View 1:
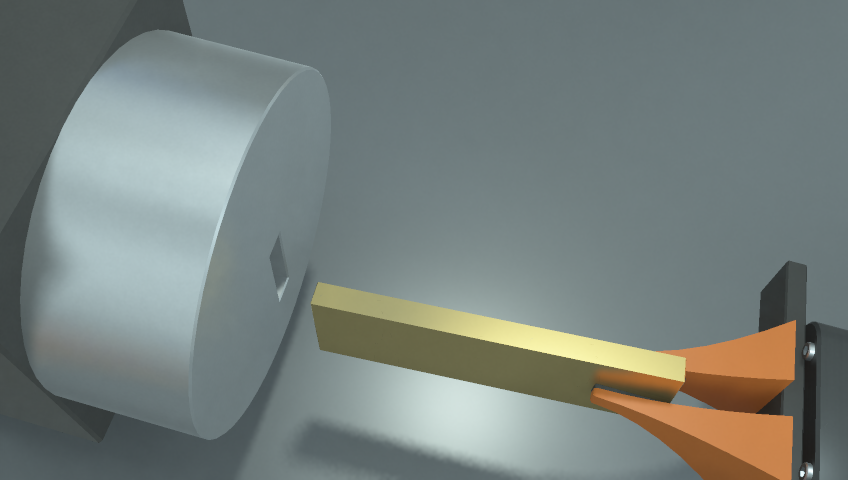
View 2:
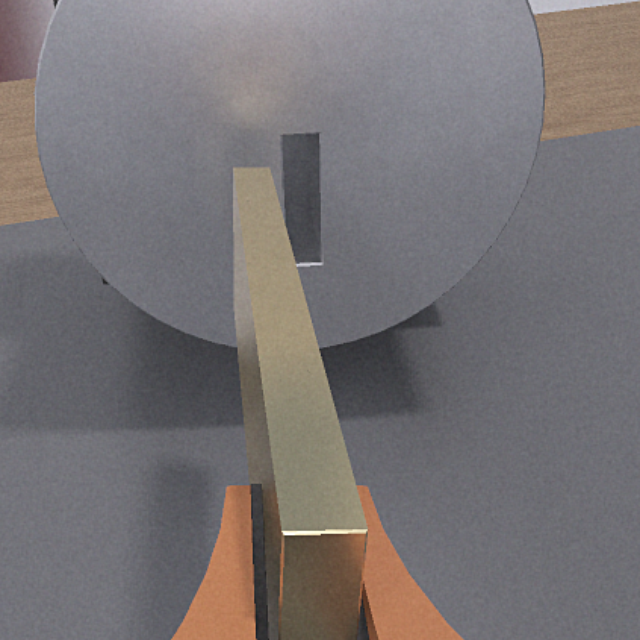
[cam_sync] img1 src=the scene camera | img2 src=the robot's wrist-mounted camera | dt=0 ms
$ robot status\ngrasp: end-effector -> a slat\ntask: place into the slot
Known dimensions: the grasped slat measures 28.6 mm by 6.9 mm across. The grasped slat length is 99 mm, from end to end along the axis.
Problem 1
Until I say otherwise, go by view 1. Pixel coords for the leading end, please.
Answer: (318,317)
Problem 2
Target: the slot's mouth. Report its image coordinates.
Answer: (279,268)
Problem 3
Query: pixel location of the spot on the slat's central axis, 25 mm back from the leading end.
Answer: (404,335)
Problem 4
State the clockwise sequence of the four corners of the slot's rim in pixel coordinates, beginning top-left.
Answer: (279,232), (288,278), (280,300), (270,256)
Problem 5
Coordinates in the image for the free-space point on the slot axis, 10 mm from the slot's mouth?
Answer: (312,277)
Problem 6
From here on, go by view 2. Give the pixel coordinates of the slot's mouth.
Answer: (302,202)
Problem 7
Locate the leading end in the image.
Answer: (250,237)
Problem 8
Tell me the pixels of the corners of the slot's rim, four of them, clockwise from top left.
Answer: (282,136), (319,134), (321,263), (287,265)
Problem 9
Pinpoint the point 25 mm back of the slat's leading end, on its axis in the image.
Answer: (259,292)
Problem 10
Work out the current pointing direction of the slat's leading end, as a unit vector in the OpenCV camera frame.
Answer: [-0.04, -0.46, 0.89]
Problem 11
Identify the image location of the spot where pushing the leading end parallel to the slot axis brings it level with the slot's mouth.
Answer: (249,206)
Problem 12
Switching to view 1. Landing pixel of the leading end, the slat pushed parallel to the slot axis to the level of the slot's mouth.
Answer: (266,302)
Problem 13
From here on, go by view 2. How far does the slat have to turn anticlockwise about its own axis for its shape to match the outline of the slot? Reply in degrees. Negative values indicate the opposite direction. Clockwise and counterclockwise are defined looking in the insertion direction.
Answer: 4
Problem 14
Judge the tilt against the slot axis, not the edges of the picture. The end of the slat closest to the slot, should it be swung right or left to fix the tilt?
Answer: It should be swung right.
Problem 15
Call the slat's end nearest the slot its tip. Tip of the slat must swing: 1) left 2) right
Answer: 2
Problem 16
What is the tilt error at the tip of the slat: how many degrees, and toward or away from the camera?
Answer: 3° away from the camera
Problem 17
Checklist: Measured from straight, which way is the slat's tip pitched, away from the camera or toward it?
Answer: The tip is pitched 3° away from the camera.
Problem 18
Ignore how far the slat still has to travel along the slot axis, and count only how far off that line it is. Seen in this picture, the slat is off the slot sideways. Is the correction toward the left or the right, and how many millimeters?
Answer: Toward the right, 11.4 mm
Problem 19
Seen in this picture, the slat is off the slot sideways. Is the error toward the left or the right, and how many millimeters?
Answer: Toward the left, 11.4 mm
